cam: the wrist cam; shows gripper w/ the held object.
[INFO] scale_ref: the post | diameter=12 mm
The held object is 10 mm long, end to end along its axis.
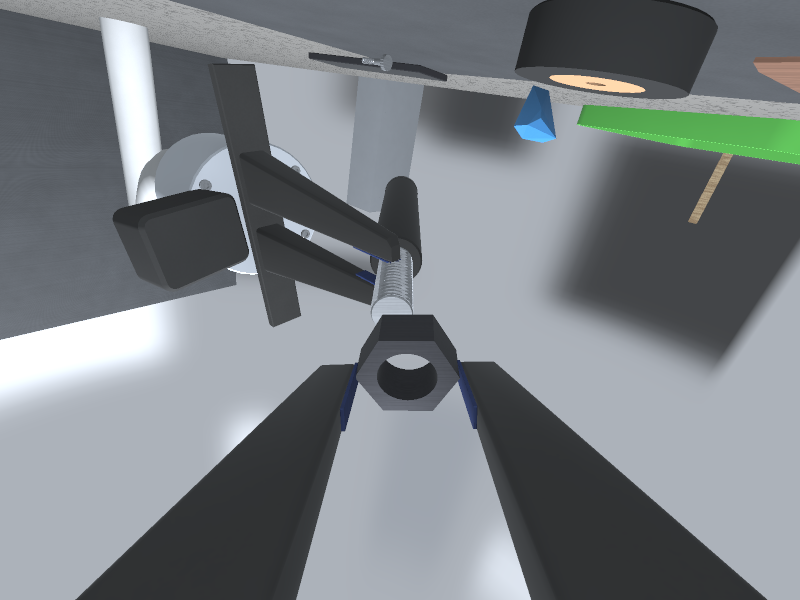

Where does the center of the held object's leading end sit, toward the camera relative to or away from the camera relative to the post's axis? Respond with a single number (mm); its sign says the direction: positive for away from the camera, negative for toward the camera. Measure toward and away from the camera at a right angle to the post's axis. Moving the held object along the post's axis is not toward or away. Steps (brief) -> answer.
Leading end at x=408, y=348, post at x=391, y=314
Gap along the axis ≈ 15.1 mm
Pushed straight on, it lands at x=408, y=314
Its miss has a component of 0.8 px toward the camera
Scale that way ≈ 3.16 px/mm
Offset = 0.8 / 3.16 = 0.3 mm
=> -0.3
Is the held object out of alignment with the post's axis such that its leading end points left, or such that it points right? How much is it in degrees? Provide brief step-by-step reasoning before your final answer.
Leading end at x=408, y=348
10 mm back along its center line: x=407, y=377
If it were straight, that would be at x=408, y=377
The difference has a component of 1.1 px left
At about 4.74 px/mm, that's 1.1 / 4.74 = 0.2 mm
Its back end leans asin(0.2 / 10) = 1° that way, so its leading end points right
=> Right, 1°
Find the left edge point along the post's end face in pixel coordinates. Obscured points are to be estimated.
x=370, y=313
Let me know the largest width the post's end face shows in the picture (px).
43 px
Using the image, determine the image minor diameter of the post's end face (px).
36 px
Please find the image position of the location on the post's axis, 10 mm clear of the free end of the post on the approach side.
x=390, y=335
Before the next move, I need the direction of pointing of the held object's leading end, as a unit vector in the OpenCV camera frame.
[0.04, -0.50, 0.86]
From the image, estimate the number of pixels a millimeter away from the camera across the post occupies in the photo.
3.2
